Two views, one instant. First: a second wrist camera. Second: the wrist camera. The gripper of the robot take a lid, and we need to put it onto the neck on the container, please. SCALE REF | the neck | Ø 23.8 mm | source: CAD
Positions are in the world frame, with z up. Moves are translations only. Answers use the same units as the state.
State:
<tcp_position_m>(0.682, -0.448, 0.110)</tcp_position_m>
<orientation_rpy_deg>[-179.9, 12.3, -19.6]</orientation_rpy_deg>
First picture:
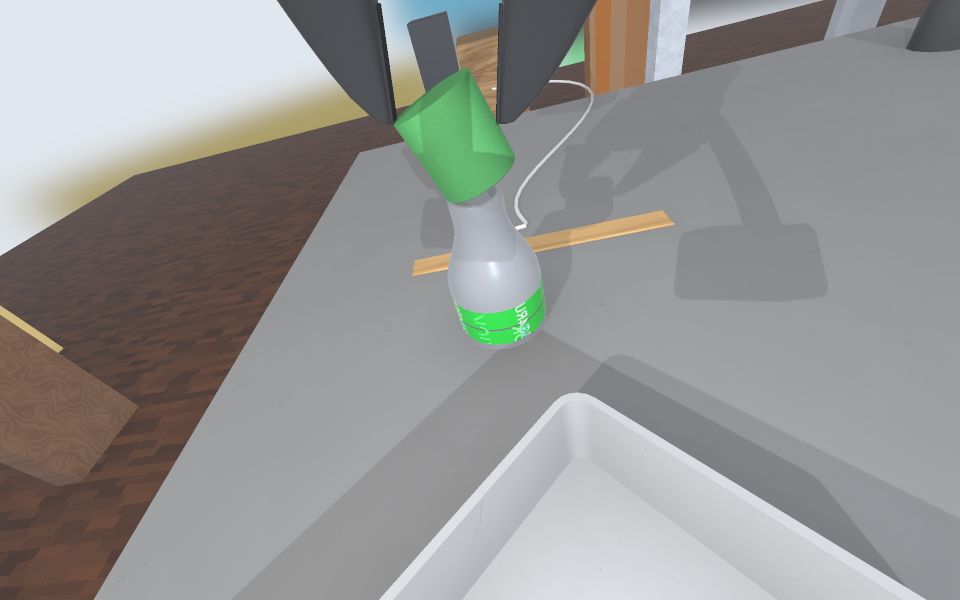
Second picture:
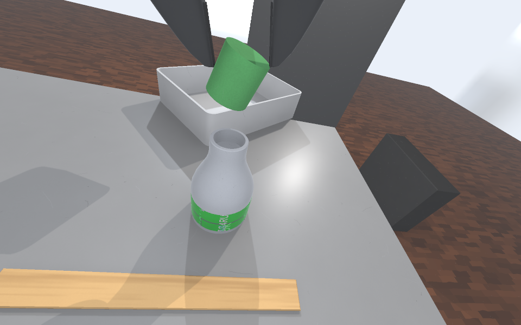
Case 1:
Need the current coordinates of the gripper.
(0.682, -0.448, 0.110)
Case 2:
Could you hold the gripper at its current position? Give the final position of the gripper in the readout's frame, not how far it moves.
(0.682, -0.448, 0.110)
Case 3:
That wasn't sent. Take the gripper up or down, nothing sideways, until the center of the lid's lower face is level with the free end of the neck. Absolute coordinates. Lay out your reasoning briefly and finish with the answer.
Now at (0.682, -0.448, 0.110)
Move by (0.000, 0.000, -0.016)
x: 0.682 + 0.000 = 0.682
y: -0.448 + 0.000 = -0.448
z: 0.110 - 0.016 = 0.094
Final answer: (0.682, -0.448, 0.094)
